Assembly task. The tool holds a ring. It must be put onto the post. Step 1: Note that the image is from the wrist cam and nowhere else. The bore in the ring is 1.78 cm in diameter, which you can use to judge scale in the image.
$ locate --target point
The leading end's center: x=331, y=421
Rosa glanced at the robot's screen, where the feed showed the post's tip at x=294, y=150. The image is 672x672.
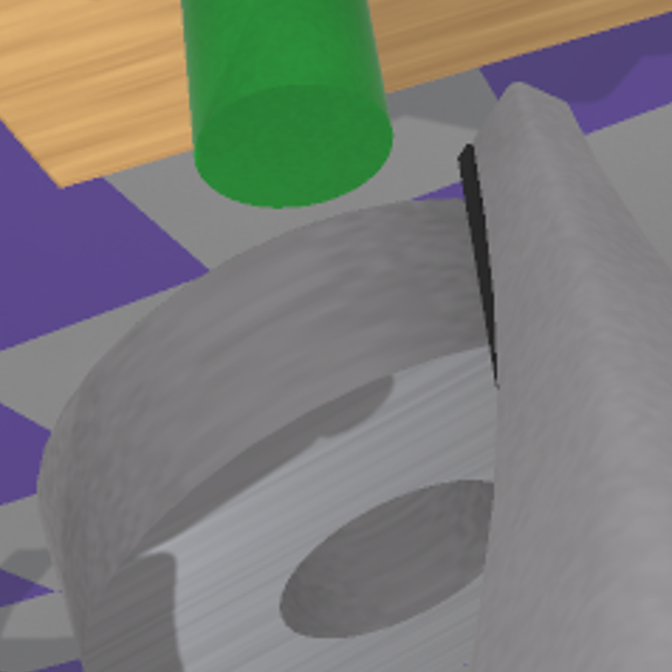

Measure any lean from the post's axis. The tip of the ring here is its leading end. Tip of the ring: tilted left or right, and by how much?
Left by 16.0°

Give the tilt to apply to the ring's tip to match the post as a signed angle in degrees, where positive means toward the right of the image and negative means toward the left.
+16.0°

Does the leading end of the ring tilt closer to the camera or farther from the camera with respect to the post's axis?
farther

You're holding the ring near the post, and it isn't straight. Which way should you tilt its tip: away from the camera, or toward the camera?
toward

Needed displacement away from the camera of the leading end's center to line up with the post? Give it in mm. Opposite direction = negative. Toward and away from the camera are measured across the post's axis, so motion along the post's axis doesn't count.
0.2

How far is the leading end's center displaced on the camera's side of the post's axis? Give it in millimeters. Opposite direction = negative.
0.2

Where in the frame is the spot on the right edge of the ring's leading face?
x=594, y=319

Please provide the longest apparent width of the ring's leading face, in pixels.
604

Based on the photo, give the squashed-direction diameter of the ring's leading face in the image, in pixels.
327

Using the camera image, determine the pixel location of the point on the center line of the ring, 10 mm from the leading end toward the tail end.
x=387, y=533

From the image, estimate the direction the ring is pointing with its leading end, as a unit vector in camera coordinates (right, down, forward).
[-0.37, -0.68, 0.63]

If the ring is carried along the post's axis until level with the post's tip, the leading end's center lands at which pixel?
x=294, y=148

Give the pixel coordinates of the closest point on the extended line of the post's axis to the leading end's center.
x=331, y=423
